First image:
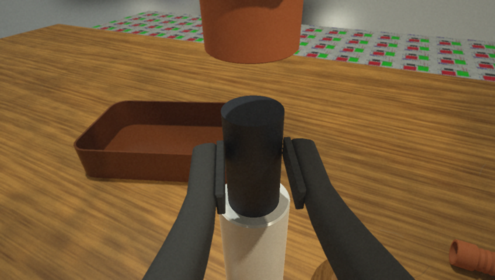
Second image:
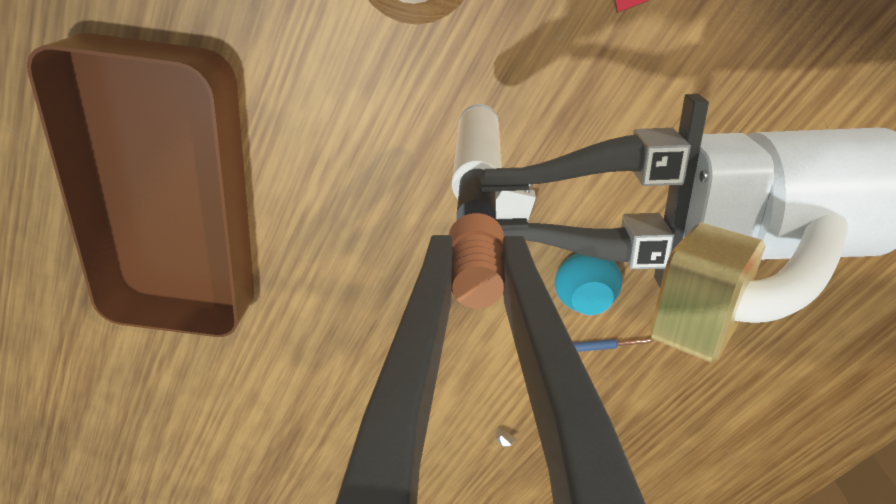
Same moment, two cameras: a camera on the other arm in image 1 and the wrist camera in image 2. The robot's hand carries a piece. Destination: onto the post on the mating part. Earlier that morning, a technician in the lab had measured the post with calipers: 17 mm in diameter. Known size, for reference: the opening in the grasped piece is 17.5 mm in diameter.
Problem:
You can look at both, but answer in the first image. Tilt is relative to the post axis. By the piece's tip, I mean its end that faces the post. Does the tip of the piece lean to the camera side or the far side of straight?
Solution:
It leans to the far side, by 2°.
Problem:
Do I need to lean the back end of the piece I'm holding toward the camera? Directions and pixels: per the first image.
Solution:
No.
